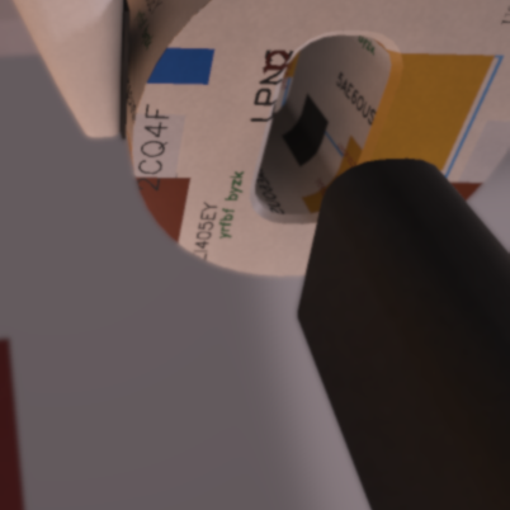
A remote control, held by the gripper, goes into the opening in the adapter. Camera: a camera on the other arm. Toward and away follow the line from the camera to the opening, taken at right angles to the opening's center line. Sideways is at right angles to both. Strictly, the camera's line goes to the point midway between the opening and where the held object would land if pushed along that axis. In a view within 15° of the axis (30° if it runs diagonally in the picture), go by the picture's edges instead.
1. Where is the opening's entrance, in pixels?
(321, 136)
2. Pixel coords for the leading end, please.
(364, 255)
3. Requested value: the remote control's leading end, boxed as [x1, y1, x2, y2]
[299, 159, 439, 333]
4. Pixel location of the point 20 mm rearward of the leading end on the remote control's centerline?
(432, 375)
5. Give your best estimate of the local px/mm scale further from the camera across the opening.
5.0
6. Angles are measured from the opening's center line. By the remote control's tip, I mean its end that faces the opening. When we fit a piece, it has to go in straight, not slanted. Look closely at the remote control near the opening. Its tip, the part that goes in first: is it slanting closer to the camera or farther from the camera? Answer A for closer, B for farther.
B
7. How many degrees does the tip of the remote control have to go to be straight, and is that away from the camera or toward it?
2°, toward the camera
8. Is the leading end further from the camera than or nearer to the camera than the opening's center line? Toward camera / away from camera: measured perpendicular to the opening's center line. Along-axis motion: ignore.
Further
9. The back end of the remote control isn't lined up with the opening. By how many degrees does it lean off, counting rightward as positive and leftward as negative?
-2°
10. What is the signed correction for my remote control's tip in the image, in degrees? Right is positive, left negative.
-2°
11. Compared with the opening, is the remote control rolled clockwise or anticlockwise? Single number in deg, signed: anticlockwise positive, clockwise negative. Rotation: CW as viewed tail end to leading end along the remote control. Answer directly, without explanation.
5
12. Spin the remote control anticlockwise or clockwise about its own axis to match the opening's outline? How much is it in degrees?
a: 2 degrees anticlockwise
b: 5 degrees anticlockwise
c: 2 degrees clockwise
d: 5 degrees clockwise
d
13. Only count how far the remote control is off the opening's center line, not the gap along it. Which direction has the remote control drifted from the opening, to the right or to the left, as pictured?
It has drifted to the left.
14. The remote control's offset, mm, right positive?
-3.9 mm
